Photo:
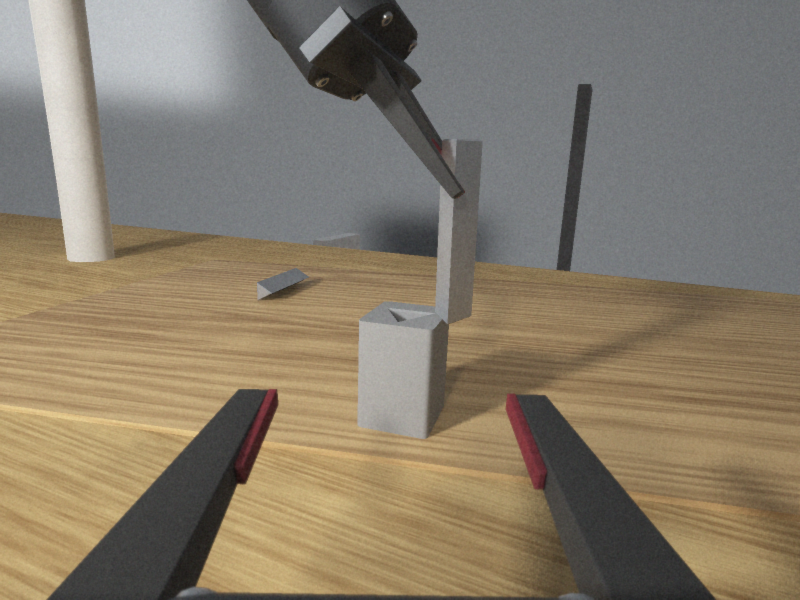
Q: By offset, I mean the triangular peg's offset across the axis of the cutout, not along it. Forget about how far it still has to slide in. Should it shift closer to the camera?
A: No
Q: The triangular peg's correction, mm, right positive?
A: -18.1 mm
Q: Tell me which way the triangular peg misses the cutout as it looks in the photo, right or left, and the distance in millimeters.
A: Right, 18.1 millimeters
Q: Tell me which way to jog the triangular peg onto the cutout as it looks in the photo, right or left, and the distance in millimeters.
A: Left, 18.1 millimeters
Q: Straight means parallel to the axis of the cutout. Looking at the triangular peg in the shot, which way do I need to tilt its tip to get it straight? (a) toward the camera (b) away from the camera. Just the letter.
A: a
